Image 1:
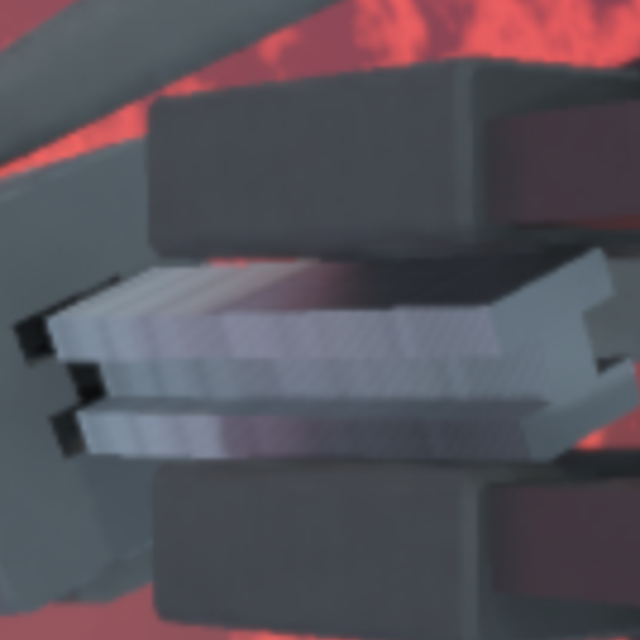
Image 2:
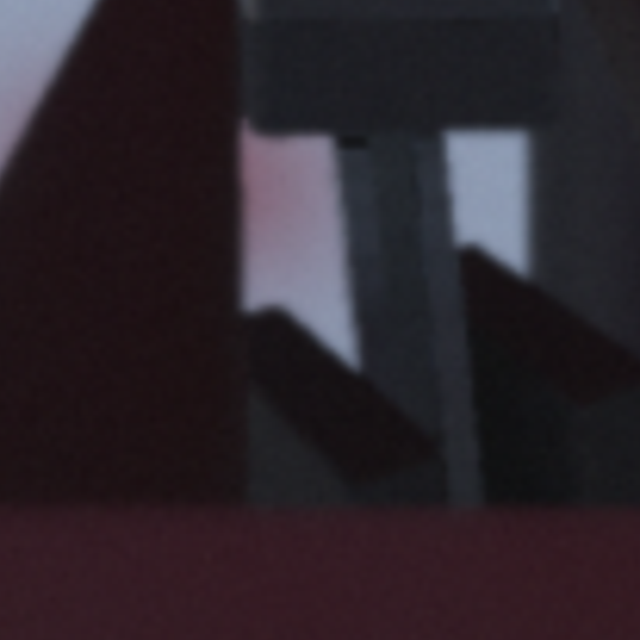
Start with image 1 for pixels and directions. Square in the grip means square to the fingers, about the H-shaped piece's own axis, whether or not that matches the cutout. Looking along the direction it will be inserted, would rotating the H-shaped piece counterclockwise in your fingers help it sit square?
No
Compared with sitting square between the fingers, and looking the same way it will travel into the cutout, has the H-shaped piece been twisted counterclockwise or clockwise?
counterclockwise
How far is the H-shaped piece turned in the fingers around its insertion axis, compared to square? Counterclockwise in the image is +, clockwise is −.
21°
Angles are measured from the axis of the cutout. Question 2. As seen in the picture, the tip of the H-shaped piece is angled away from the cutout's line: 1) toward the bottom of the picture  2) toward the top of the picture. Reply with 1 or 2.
2
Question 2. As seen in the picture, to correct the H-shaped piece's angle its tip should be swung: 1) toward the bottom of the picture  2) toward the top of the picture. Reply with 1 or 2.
1
